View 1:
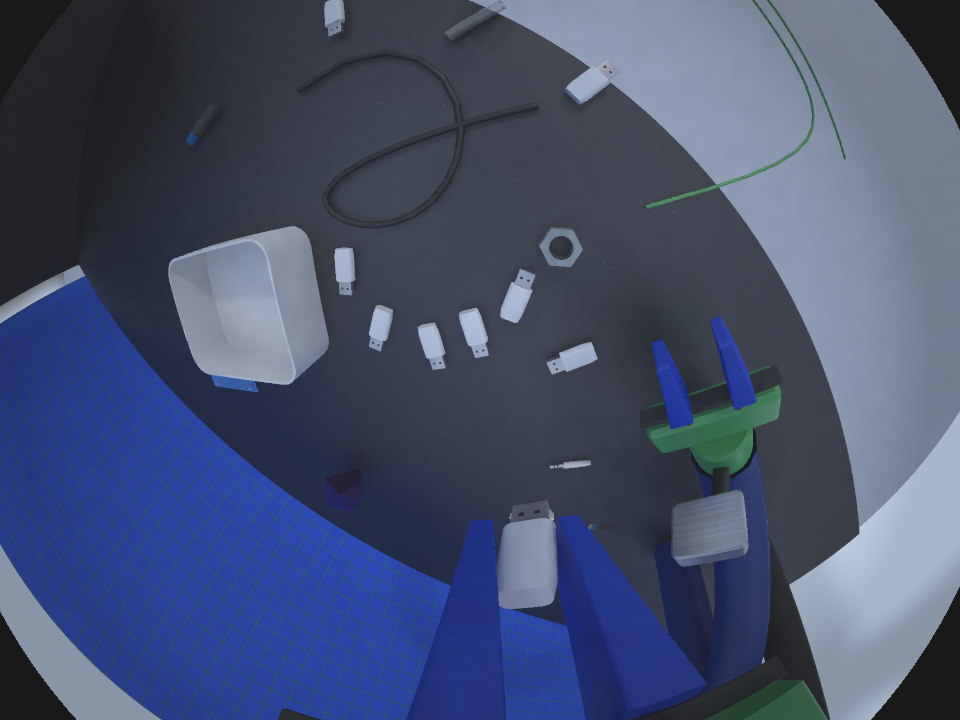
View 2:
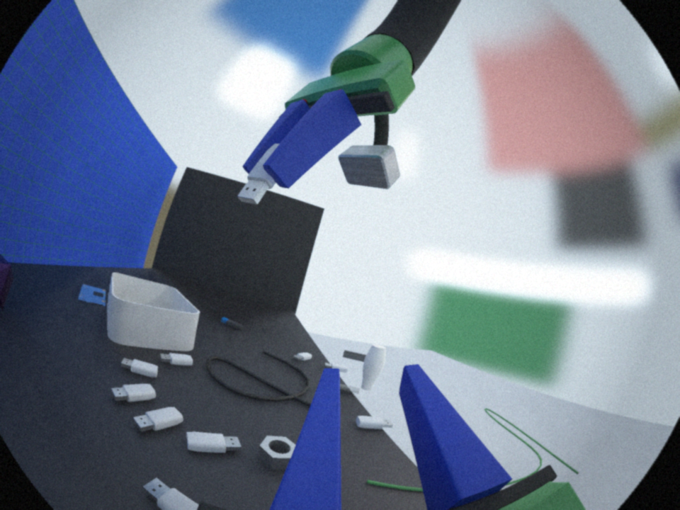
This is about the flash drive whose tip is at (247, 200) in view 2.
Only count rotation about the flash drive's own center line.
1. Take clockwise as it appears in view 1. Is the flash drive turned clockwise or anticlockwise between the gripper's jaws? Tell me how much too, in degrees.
16.6° anticlockwise
